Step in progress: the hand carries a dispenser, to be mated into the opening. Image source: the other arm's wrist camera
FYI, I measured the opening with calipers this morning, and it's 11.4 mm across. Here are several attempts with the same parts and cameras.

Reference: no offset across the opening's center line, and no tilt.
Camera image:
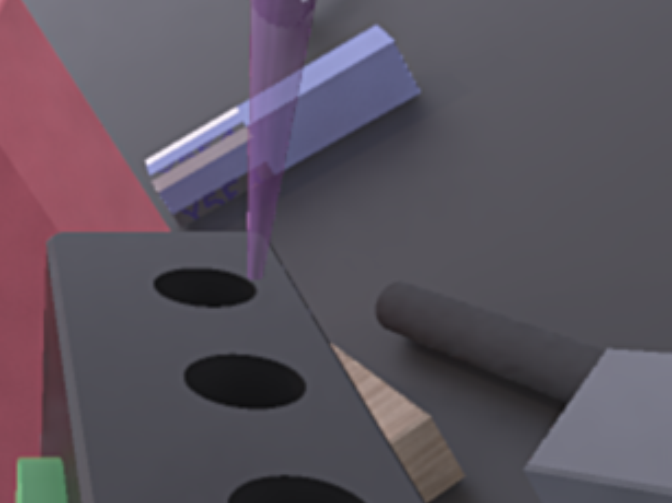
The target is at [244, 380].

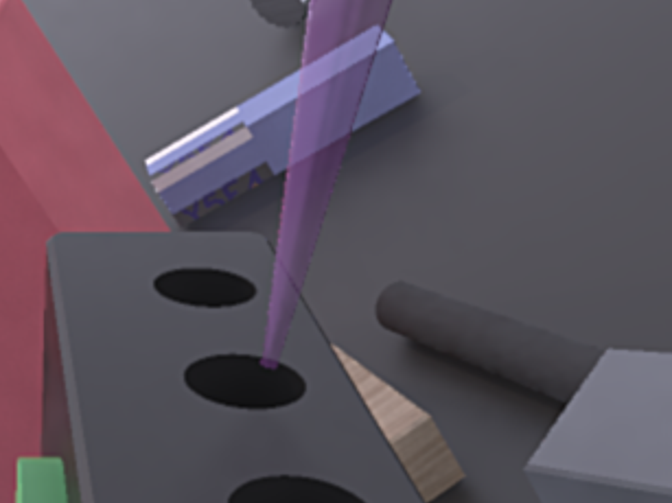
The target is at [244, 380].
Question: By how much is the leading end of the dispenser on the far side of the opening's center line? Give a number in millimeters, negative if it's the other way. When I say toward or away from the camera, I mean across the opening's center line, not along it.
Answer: -2.7

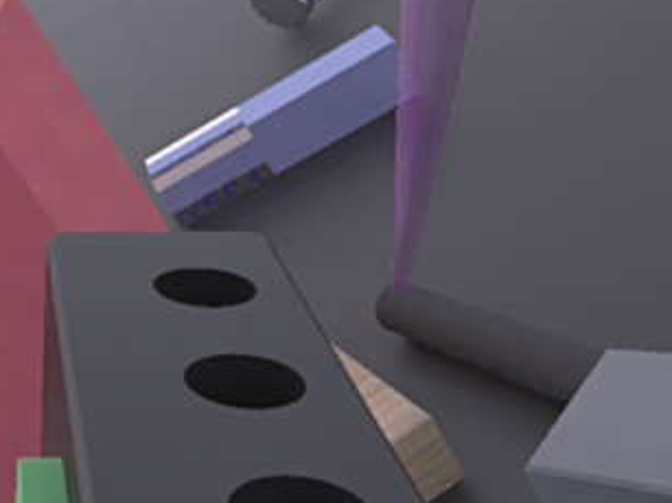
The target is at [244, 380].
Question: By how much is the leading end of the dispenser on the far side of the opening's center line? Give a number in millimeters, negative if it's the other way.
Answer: -1.4

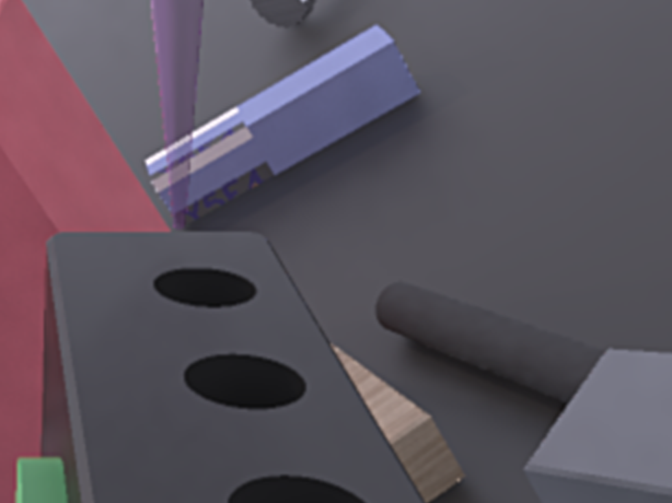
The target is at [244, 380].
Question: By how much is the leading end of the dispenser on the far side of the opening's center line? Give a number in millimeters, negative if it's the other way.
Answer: 33.0
